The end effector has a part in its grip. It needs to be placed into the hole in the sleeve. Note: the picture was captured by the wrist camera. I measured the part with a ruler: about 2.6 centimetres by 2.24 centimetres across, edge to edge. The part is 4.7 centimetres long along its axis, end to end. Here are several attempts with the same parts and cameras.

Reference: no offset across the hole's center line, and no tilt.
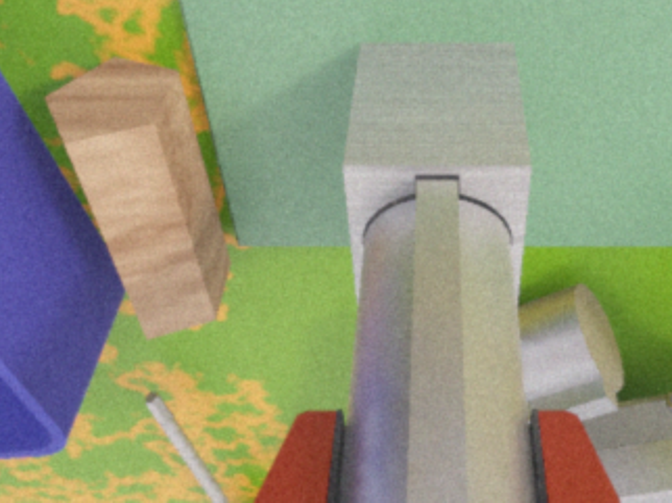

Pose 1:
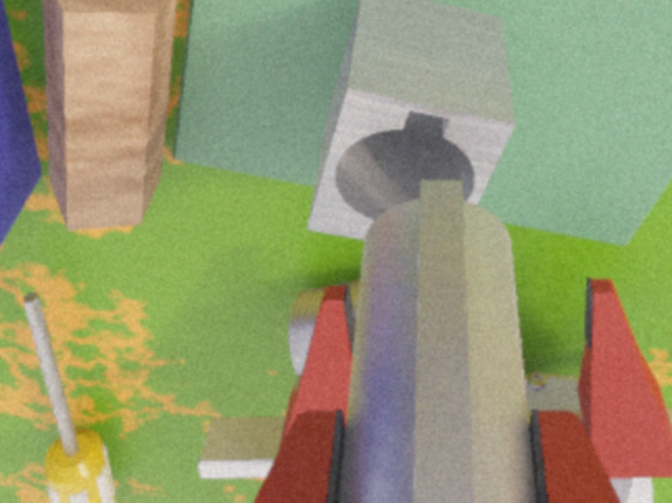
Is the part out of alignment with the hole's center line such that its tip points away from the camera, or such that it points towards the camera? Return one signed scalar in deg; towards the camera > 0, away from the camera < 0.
0.0
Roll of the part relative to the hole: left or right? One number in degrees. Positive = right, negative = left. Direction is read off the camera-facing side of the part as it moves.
-13.6
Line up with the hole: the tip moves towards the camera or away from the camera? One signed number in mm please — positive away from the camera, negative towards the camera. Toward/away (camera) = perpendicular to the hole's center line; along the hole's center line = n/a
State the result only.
-1.6
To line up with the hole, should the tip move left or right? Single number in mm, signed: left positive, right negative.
5.3

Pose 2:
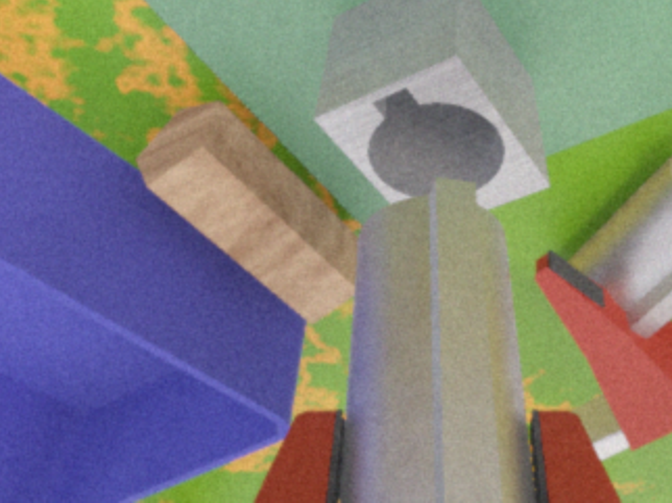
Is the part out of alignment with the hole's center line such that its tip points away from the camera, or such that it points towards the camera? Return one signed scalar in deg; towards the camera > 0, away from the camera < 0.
1.7
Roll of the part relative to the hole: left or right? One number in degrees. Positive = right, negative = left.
43.1
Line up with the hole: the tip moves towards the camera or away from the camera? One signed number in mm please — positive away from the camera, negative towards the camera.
-2.4
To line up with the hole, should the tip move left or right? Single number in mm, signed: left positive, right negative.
-0.6

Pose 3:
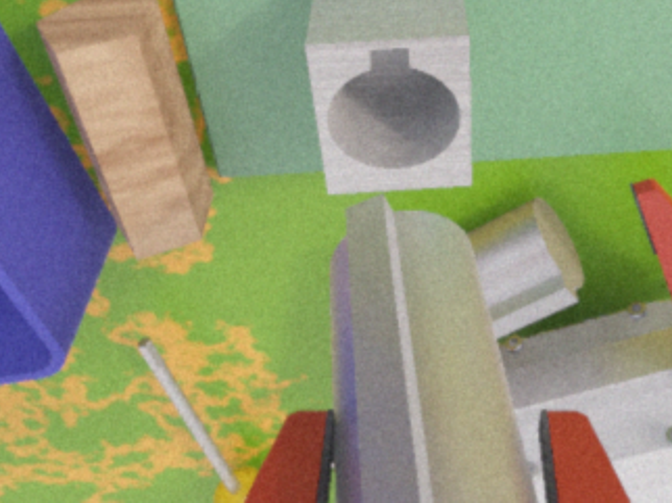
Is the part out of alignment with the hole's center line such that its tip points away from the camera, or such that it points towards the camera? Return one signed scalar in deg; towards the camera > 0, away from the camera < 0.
-4.8
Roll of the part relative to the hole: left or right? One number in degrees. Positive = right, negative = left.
-18.6
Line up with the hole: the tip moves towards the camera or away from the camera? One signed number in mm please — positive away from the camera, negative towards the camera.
-10.0
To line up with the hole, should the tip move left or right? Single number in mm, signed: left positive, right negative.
1.0

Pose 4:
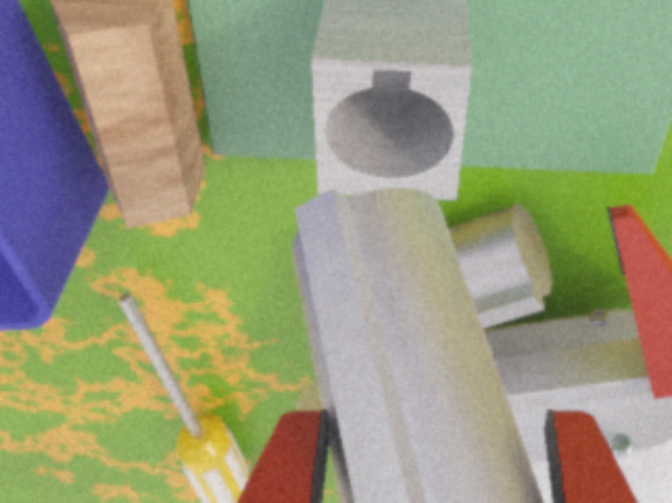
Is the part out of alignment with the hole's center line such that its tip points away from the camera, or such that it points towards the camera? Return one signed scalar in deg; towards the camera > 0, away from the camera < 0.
8.8
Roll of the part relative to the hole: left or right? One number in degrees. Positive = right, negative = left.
-31.3
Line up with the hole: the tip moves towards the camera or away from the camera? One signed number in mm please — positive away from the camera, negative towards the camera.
5.0
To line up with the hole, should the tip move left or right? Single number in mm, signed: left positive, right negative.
-2.2

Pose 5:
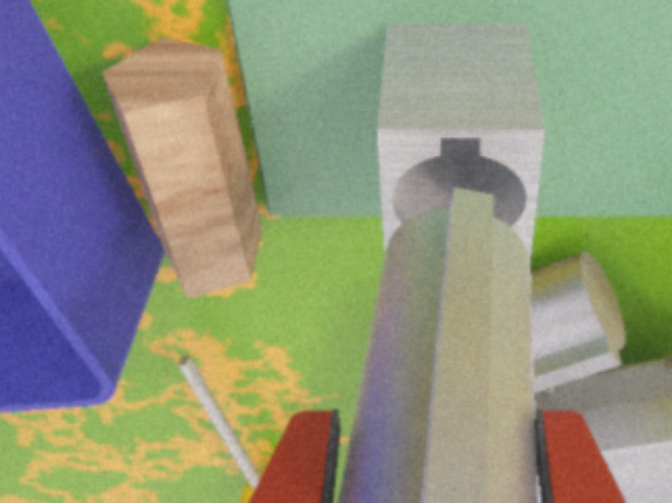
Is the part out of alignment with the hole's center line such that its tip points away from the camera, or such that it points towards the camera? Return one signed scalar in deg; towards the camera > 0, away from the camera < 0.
-6.7
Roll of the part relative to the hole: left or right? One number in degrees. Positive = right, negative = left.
8.6
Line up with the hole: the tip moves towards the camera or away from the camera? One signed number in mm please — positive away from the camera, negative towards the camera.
1.9
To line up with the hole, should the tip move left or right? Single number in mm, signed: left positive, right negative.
-0.6

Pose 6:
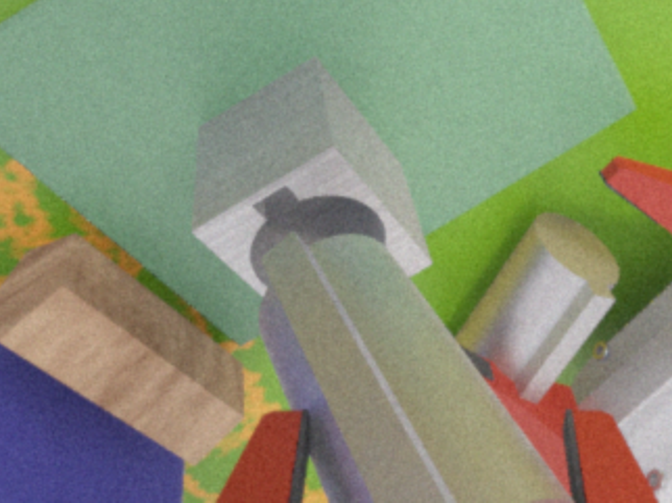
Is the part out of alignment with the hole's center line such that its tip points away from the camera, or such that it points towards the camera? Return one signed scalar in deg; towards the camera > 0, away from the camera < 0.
-7.2
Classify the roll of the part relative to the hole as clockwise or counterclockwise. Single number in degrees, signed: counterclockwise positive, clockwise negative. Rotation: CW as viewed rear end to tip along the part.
-0.6
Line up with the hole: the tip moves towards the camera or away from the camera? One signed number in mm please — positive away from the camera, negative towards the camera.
2.9
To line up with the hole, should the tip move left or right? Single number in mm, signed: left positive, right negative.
0.7
